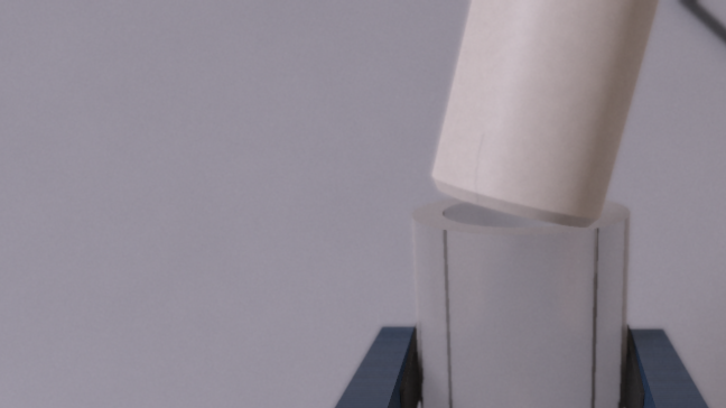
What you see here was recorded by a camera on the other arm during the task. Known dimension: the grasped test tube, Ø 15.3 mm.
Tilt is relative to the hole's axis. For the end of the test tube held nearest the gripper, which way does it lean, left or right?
right
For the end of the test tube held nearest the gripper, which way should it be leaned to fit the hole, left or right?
left
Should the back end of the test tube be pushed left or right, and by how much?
Left, 15°
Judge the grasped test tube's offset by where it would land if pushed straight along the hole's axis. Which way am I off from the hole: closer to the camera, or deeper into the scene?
Closer to the camera.
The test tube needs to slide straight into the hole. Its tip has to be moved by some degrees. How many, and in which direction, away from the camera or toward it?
5 degrees, away from the camera.
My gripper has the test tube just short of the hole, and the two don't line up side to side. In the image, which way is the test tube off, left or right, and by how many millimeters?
Left, 0.7 mm
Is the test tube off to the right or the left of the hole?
It's off to the left.
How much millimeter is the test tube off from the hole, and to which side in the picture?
0.7 mm to the left
